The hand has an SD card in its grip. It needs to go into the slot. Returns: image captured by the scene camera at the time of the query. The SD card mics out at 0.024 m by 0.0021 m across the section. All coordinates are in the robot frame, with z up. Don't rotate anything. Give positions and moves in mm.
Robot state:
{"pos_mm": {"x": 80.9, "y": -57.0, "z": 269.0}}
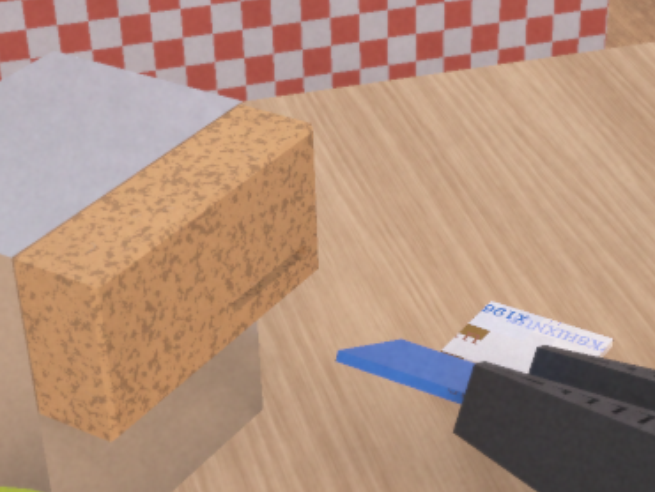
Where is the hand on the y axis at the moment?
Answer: -57.0

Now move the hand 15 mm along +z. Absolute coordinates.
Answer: {"x": 80.9, "y": -57.0, "z": 284.0}
